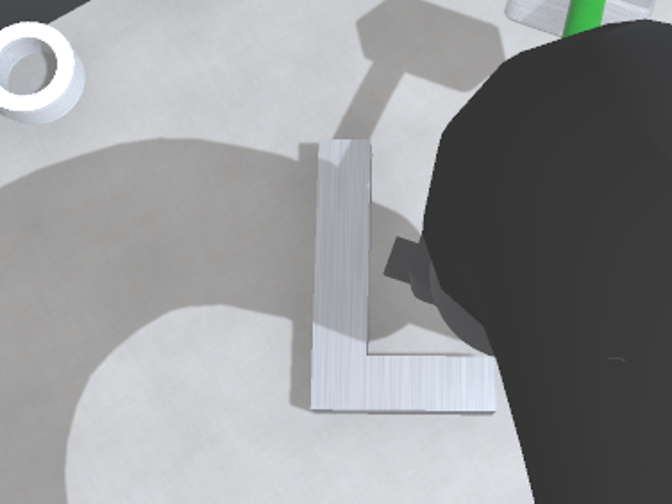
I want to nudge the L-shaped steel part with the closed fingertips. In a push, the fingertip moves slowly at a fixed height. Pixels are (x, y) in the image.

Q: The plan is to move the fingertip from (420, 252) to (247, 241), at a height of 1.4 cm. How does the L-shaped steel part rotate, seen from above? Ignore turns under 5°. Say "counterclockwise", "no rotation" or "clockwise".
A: counterclockwise
